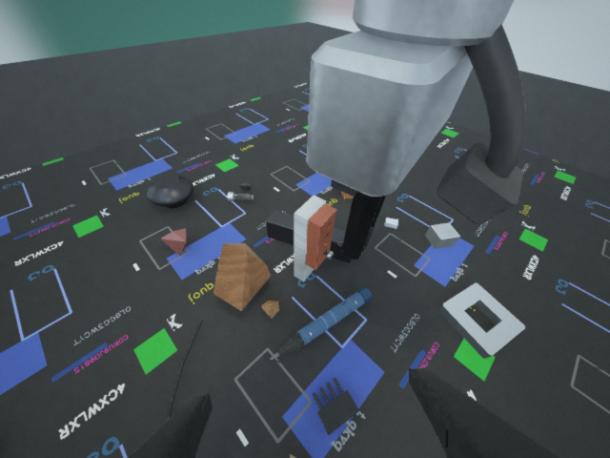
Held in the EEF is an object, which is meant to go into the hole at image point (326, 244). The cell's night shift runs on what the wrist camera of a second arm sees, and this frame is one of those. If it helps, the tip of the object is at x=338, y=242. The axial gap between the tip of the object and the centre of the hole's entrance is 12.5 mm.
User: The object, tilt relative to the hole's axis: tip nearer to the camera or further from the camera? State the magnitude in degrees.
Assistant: Unclear from this view: probably between 35° nearer and 18° further. A closer look or another angle would help.

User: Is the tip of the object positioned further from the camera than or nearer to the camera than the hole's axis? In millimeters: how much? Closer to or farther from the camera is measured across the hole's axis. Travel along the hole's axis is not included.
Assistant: Hard to tell from this view: probably between 11.0 mm nearer and 6.0 mm further. A closer look or another angle would help.

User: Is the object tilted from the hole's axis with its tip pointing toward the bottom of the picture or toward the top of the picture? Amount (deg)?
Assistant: Unclear from this view: somewhere between 23° up and 30° down. I'd look again from closer, or from another side.
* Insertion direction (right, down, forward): [-0.81, -0.45, 0.37]
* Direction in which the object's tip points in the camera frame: [-0.80, -0.42, 0.42]
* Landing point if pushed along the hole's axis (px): x=328, y=237
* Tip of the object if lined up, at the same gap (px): x=335, y=249
